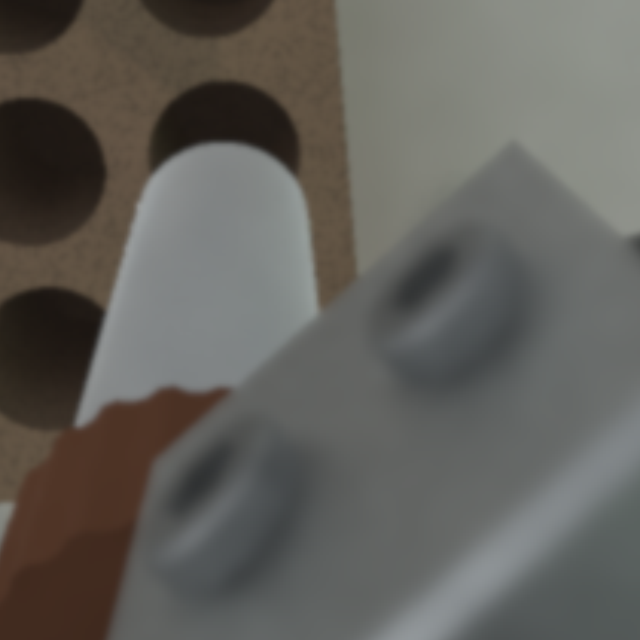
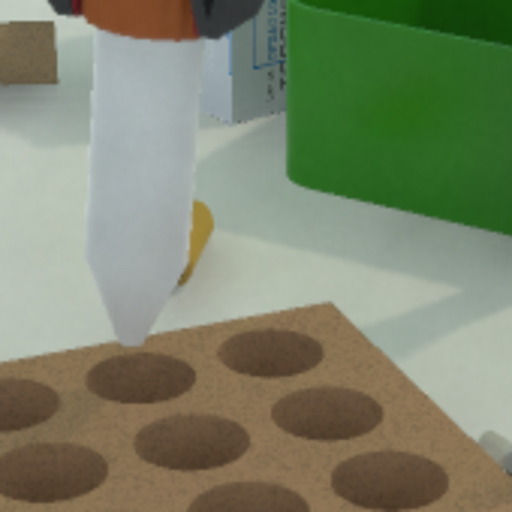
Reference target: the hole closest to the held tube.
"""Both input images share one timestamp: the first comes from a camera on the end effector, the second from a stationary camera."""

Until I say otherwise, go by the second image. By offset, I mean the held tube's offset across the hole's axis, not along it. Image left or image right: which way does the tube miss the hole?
Image left

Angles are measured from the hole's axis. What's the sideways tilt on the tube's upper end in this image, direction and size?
Right, 5.4°

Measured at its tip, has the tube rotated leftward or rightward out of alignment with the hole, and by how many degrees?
Leftward, 5.4°

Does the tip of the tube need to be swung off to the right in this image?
Yes.

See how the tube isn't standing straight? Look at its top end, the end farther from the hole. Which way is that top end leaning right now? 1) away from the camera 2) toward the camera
1

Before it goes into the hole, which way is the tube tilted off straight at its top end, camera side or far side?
Far side
